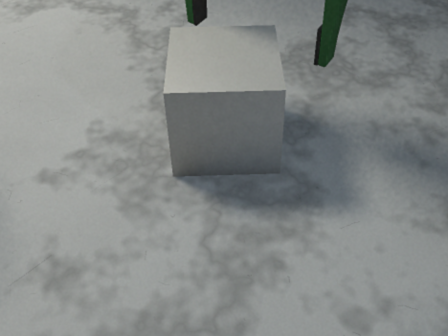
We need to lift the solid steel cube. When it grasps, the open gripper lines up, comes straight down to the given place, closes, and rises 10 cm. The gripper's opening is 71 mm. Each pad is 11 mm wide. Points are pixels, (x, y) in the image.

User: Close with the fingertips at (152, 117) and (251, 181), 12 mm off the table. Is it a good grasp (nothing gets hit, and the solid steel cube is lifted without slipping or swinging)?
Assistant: No.
